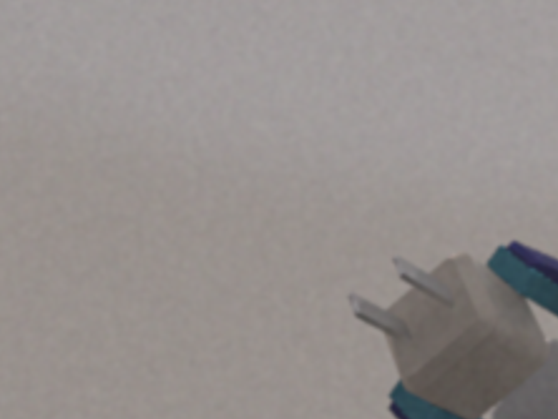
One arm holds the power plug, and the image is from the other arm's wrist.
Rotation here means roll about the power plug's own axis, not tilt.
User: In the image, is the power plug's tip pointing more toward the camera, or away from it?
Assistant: Toward

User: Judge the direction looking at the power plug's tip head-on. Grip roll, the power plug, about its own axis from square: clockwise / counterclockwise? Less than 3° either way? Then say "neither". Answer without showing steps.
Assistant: Clockwise

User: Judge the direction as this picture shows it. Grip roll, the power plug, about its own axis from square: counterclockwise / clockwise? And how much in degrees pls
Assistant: 18° clockwise

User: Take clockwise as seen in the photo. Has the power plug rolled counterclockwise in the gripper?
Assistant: No
